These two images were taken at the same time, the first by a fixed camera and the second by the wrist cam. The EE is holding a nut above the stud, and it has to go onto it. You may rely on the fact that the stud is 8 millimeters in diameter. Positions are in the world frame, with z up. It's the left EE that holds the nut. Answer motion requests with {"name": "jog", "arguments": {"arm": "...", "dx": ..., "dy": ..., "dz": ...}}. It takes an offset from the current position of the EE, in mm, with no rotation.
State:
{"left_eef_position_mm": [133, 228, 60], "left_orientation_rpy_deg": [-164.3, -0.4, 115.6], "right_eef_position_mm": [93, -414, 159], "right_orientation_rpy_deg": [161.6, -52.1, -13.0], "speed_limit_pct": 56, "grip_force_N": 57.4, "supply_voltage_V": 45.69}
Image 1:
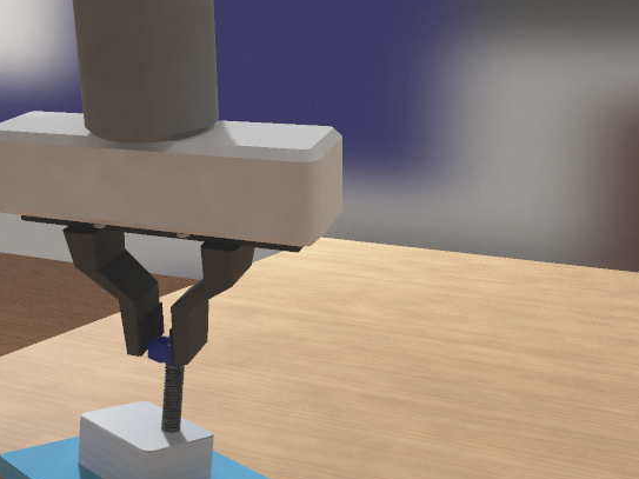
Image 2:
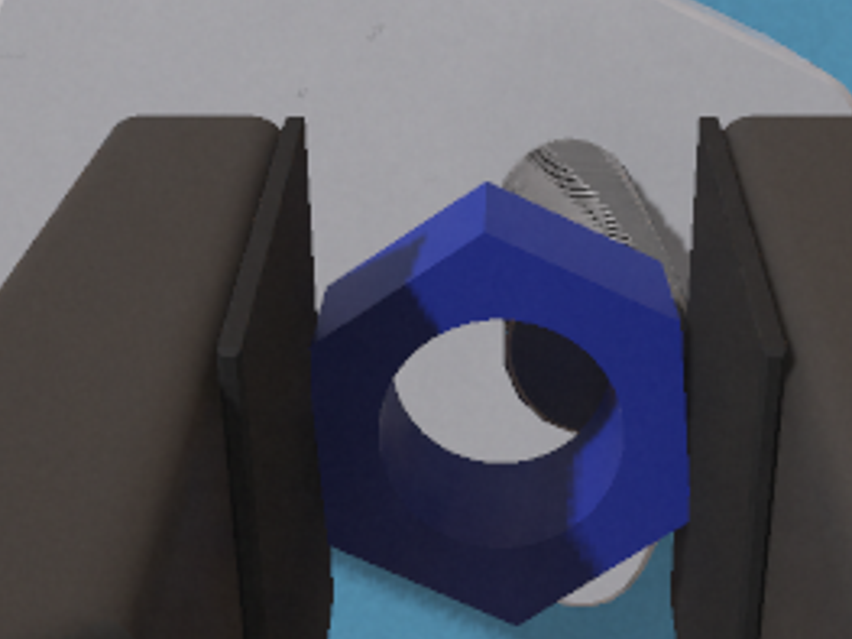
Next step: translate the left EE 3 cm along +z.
{"name": "jog", "arguments": {"arm": "left", "dx": 0, "dy": 0, "dz": 30}}
